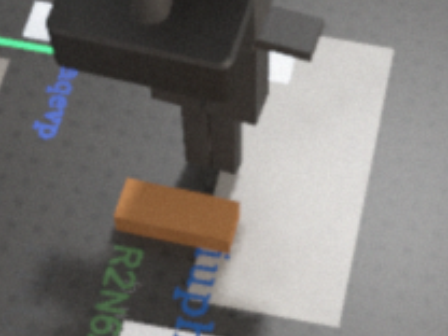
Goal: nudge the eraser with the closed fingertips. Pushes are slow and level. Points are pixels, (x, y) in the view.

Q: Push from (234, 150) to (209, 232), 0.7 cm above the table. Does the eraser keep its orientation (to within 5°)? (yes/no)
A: no
